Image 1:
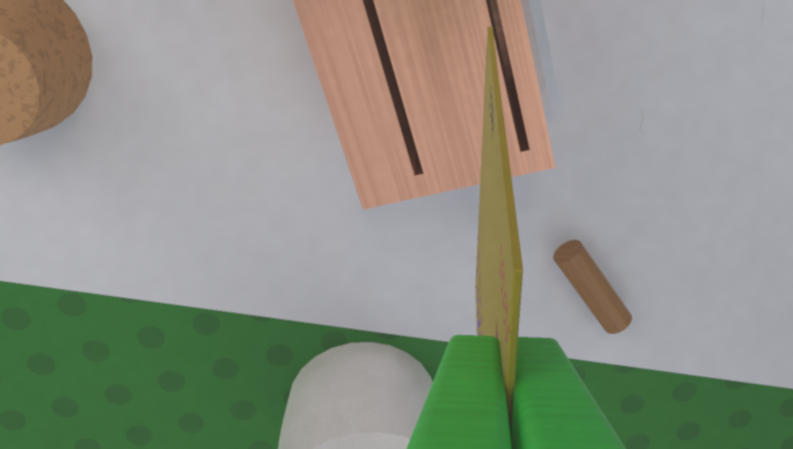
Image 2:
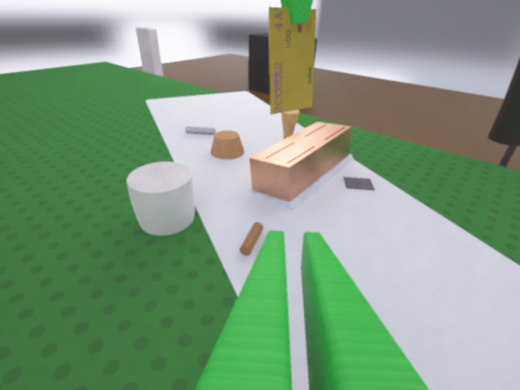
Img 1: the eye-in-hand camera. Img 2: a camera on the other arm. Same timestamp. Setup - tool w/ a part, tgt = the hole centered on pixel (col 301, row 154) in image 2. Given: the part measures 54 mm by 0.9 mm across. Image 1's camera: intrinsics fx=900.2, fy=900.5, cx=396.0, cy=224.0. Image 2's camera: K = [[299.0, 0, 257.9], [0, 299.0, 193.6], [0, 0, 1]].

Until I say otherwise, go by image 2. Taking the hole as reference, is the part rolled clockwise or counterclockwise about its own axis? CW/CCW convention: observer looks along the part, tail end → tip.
Clockwise
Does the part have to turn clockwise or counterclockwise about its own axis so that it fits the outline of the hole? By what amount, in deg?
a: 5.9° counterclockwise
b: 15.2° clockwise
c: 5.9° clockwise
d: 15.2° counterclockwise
d
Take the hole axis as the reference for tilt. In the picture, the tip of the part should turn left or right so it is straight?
right
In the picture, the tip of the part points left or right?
left
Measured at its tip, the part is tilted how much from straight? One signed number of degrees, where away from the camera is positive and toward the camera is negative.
-2.6°
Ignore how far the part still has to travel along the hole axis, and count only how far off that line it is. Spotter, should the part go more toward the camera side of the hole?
No
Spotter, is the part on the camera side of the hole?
Yes
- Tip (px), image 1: [483, 165]
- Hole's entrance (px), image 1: [501, 46]
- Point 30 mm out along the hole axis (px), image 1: [509, 95]
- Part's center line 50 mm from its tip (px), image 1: [491, 306]
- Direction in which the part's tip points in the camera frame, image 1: [0.06, -0.46, 0.89]
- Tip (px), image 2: [292, 110]
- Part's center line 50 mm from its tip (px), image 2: [292, 54]
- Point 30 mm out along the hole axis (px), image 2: [301, 126]
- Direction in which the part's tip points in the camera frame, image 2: [0.03, 0.90, 0.44]
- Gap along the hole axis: 46 mm
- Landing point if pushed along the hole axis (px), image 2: [292, 155]
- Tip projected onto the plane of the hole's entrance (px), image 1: [476, 77]
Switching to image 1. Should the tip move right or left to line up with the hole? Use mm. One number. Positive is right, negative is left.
7
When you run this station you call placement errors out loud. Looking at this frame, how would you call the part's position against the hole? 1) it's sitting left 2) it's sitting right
1
